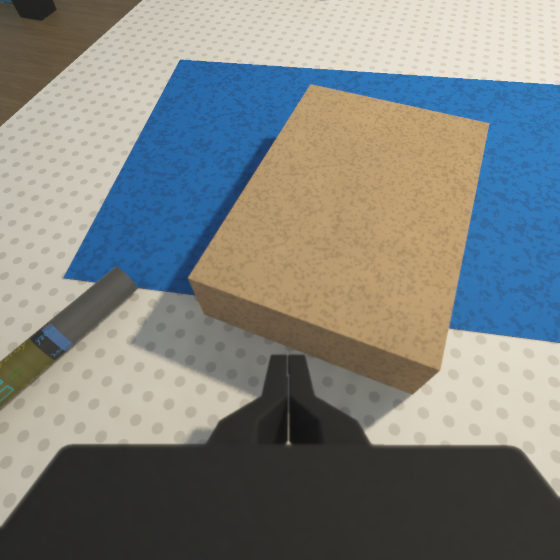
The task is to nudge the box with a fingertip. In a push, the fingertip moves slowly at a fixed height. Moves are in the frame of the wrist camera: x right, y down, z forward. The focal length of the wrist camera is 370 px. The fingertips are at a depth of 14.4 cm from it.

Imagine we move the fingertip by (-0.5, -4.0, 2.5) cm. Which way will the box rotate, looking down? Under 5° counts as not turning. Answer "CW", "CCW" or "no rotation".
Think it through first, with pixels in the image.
The push goes from (288, 376) to (275, 273).
In the image, it goes mostly up.
The center of mass is at (353, 214). Projected to the push's height, it's at (357, 197).
The push's line passes left of the center of mass.
Pushing up, left of the center of mass, turns it clockwise.
Answer: CW
